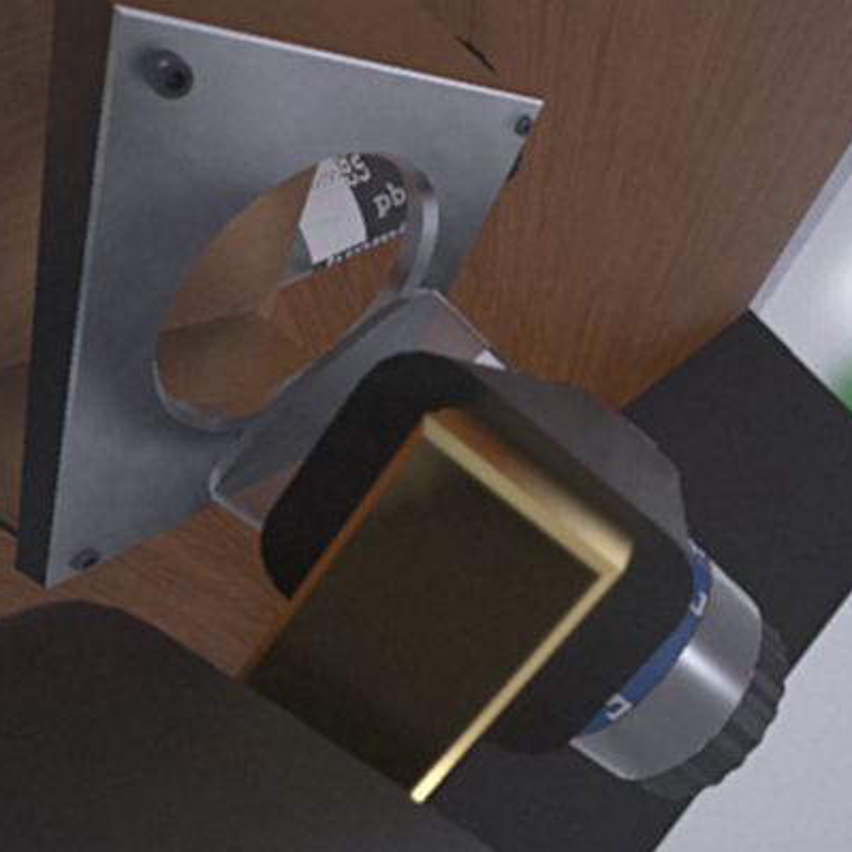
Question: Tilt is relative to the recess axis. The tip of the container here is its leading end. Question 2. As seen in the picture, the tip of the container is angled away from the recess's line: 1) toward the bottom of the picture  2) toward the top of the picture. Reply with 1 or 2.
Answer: 2

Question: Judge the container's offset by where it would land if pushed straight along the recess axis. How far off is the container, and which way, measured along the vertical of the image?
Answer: 12 mm toward the bottom

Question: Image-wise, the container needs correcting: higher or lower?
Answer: Higher

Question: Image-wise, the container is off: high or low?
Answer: Low

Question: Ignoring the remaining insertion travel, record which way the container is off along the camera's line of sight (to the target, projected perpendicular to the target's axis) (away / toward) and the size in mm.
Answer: Away, 2 mm

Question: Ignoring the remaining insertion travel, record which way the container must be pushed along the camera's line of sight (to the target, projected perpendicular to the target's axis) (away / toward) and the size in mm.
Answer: Toward, 2 mm

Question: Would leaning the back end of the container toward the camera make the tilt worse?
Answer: No

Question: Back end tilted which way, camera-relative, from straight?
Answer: Away from the camera.

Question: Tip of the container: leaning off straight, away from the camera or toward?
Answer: Toward
